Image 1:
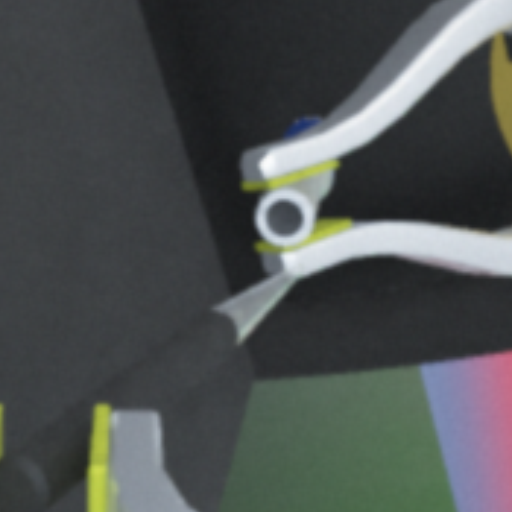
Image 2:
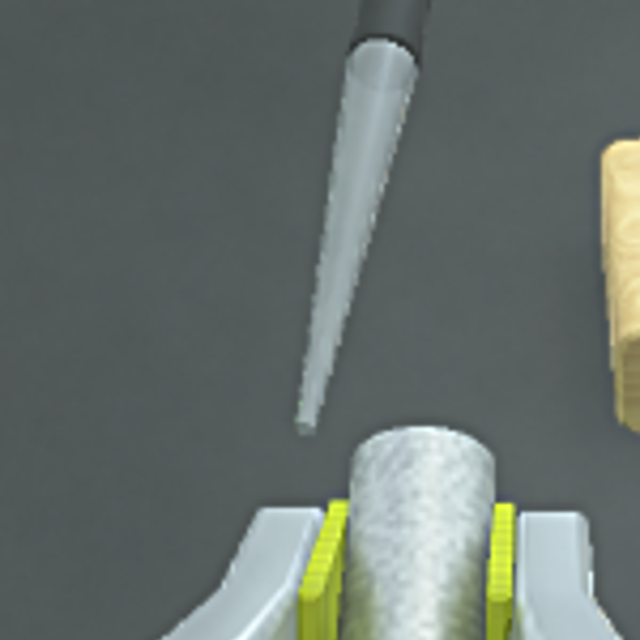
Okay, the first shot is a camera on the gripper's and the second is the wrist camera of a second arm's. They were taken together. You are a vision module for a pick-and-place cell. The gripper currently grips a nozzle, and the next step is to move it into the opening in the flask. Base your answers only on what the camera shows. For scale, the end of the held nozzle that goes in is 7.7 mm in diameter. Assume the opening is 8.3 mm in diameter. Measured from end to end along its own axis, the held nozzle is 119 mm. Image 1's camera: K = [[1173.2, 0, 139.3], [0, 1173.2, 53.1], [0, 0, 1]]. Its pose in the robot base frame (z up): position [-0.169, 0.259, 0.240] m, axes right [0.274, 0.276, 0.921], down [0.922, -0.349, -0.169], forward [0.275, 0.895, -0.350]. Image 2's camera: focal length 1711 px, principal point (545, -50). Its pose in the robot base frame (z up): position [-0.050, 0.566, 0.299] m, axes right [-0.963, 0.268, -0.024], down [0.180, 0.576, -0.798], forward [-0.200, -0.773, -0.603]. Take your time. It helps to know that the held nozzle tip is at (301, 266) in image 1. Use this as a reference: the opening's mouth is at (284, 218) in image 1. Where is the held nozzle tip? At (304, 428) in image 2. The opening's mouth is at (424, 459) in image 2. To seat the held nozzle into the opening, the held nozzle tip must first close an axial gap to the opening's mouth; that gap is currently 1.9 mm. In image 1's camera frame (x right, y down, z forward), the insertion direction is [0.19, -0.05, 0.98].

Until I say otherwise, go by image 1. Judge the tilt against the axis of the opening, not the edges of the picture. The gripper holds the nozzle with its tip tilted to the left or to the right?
The tip is tilted to the right.
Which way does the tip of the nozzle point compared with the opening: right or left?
Right
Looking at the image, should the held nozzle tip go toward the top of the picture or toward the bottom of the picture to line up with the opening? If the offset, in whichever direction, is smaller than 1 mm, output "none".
Up
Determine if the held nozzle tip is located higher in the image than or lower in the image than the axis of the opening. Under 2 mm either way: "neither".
Lower
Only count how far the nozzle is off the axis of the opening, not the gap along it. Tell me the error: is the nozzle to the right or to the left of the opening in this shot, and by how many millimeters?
To the right, 4 millimeters
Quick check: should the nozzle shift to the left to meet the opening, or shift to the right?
It should shift to the left.
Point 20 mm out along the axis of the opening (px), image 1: (277, 237)
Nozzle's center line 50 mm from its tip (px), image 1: (219, 331)
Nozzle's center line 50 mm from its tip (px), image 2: (381, 72)
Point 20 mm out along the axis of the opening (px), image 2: (436, 260)
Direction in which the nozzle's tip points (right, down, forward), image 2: [-0.05, 0.55, -0.83]
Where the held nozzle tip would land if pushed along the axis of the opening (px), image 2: (302, 449)
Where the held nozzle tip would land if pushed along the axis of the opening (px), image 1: (301, 264)
